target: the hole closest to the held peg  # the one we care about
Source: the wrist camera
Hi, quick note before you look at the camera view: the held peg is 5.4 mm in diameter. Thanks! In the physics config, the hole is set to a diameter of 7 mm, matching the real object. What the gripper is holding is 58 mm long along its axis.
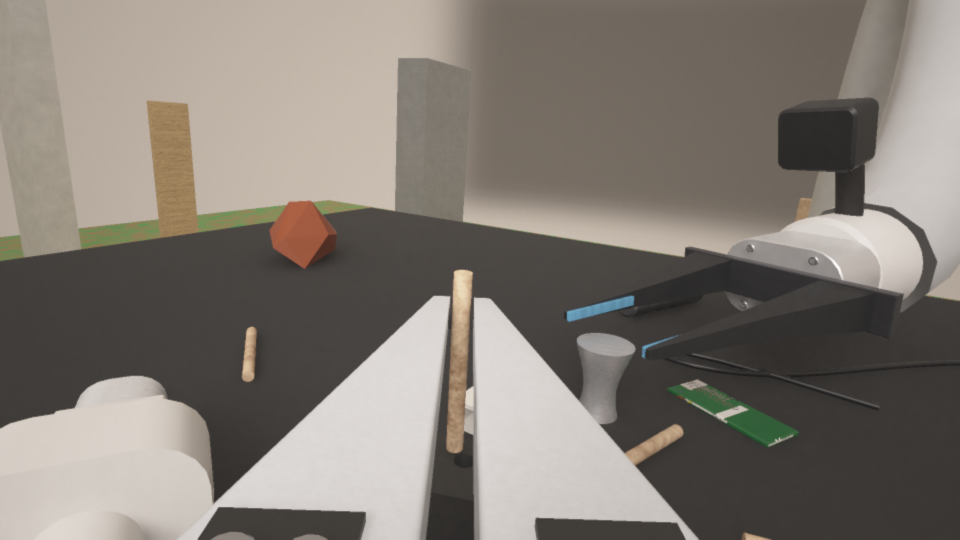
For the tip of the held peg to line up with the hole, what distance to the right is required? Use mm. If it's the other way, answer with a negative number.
3.4

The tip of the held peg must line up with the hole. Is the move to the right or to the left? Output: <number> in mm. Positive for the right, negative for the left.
3.4

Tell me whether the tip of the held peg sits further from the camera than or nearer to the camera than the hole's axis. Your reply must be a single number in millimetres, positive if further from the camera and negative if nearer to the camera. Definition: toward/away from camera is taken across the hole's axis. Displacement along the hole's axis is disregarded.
5.1

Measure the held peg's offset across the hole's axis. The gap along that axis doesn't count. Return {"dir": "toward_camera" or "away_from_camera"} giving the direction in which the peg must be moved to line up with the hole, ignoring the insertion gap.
{"dir": "toward_camera"}
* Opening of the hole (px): [464, 460]
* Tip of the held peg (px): [454, 447]
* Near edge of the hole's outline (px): [464, 467]
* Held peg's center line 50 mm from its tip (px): [461, 300]
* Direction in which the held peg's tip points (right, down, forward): [-0.06, 0.96, 0.28]
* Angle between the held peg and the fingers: 90°
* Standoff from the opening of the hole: 0.9 mm
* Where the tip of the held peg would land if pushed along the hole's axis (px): [454, 450]
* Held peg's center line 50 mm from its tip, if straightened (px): [463, 299]
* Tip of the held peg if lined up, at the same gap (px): [464, 458]
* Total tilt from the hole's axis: 1°
